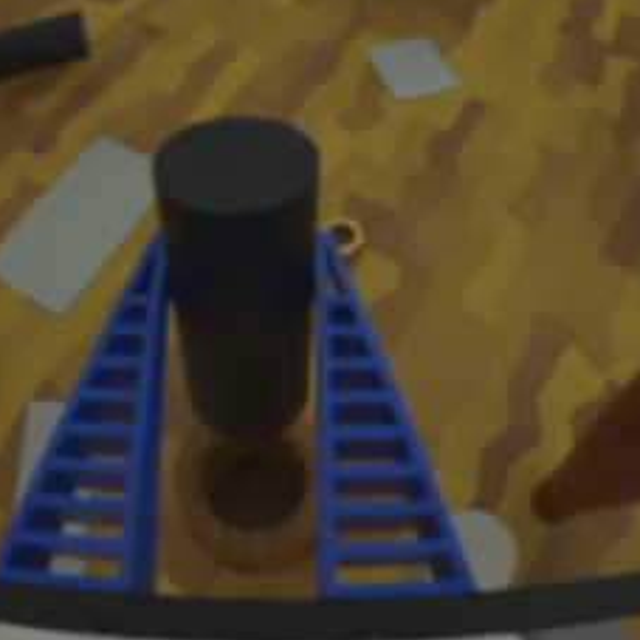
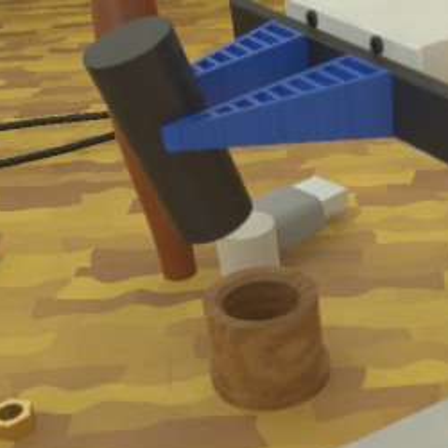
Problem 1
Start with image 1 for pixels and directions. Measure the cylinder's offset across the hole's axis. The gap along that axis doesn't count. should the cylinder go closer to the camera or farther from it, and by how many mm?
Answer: closer to the camera, 10.3 mm
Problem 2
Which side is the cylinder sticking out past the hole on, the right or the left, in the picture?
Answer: right
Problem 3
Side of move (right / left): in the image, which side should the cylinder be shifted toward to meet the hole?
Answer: Left
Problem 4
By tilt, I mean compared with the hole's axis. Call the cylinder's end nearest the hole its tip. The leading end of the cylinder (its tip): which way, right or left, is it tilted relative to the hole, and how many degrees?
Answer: Left, 4°
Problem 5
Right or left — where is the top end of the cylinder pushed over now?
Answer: It is pushed over to the right.
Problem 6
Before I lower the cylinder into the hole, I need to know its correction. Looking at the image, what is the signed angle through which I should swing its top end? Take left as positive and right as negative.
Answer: 4°
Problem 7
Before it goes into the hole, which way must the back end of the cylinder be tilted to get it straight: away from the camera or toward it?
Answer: The back end must be tilted 15° toward the camera.
